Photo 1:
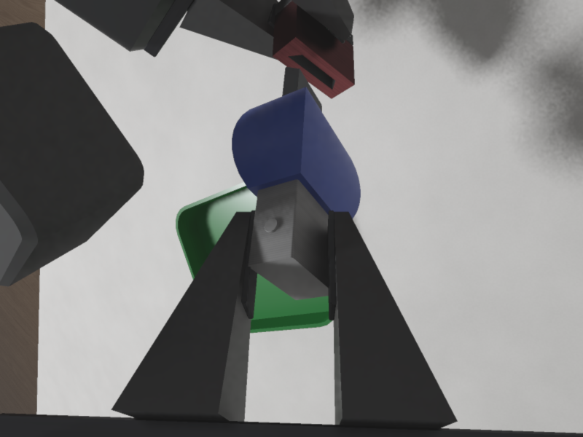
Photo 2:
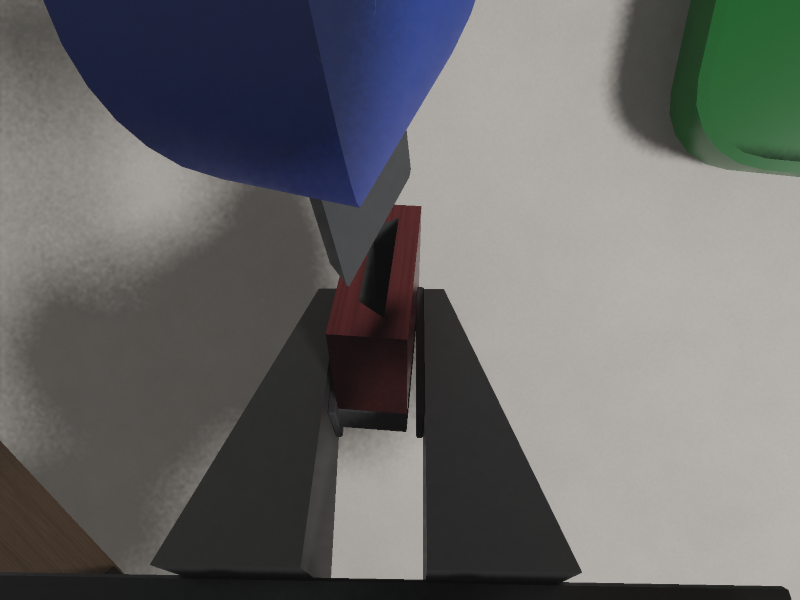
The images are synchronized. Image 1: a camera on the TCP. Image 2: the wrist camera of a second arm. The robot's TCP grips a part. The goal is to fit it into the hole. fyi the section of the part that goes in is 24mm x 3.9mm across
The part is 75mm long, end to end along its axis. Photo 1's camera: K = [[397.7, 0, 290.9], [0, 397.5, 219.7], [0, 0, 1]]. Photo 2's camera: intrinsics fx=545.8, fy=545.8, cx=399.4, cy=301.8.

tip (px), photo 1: [306, 88]
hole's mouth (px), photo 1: [315, 71]
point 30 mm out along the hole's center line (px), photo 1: [314, 137]
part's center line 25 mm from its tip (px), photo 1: [303, 140]
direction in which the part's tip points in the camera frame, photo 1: [0.06, -0.85, 0.52]
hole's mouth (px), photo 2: [379, 262]
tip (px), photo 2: [370, 225]
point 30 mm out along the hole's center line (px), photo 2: [372, 90]
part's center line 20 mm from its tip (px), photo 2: [345, 105]
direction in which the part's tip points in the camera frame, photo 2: [0.10, 0.59, 0.80]
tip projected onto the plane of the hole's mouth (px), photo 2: [373, 282]
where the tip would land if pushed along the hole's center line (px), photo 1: [307, 63]

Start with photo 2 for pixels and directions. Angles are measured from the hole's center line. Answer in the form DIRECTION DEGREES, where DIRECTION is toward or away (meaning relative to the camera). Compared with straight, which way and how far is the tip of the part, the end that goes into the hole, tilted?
away 7

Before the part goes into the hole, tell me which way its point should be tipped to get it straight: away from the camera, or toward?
Toward

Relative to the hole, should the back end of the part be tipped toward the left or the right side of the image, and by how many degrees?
Toward the right side, 6 degrees

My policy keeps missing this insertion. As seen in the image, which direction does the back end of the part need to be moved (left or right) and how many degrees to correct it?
Right, 6 degrees

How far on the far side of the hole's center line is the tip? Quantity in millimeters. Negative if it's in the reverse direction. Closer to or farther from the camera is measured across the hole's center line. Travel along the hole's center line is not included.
-5

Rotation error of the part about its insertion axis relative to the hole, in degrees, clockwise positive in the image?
+17

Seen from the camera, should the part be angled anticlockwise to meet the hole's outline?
Yes
